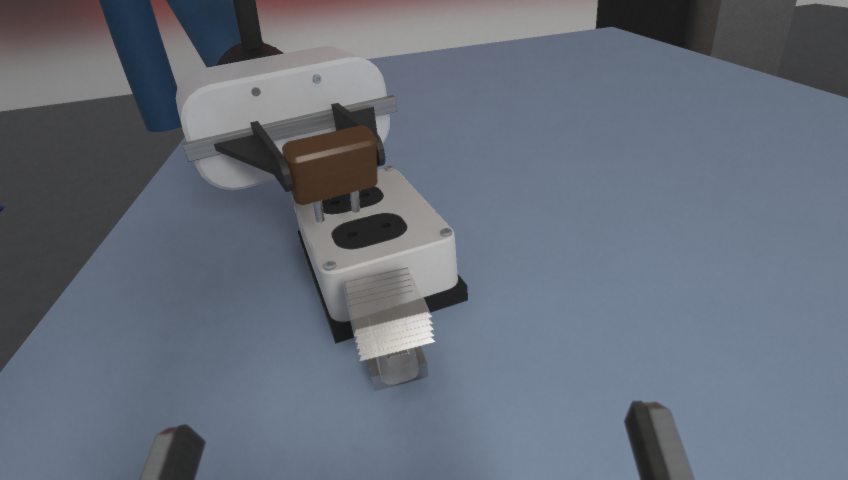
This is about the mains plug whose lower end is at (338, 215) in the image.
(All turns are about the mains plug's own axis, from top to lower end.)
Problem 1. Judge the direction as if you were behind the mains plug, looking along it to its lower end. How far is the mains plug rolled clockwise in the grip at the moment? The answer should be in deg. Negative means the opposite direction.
+3
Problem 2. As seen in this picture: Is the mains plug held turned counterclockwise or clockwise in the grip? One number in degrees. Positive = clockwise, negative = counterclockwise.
+3
